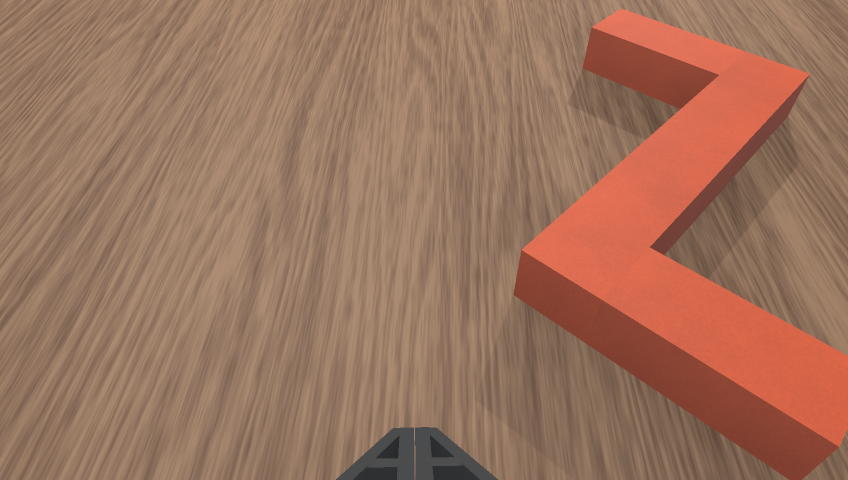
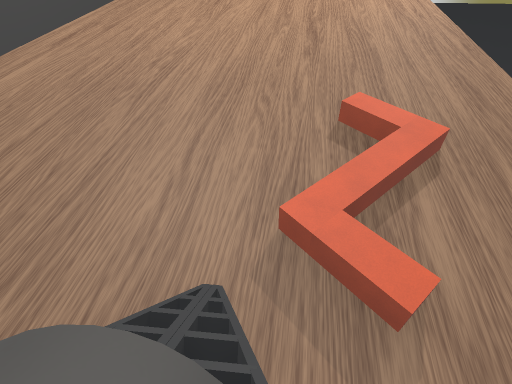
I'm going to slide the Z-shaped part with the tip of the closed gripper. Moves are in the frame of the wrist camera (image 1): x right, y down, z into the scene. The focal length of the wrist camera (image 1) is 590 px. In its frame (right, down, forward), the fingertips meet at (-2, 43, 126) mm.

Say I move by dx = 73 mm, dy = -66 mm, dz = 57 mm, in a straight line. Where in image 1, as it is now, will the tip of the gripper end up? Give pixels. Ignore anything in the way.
(652, 165)

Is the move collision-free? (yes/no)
no
